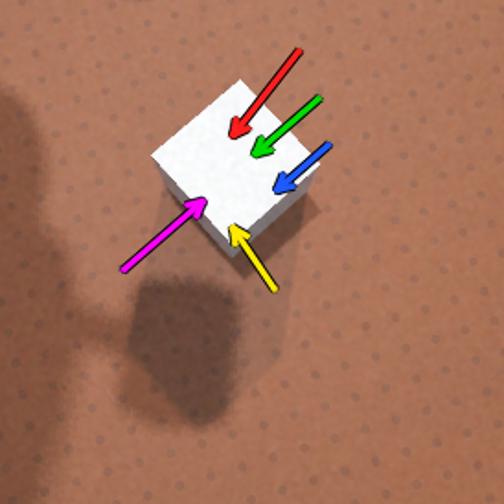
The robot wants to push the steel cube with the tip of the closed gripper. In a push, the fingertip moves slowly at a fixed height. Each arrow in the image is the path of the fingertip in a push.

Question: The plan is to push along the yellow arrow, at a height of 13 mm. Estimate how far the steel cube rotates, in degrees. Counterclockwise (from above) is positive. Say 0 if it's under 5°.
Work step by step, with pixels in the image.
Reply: The push goes from (274, 289) to (232, 227).
In the image, it goes mostly up.
The center of mass is at (235, 174). Projected to the push's height, it's at (235, 180).
The push's line passes left of the center of mass.
Pushing up, left of the center of mass, turns it clockwise.
Answer: -9
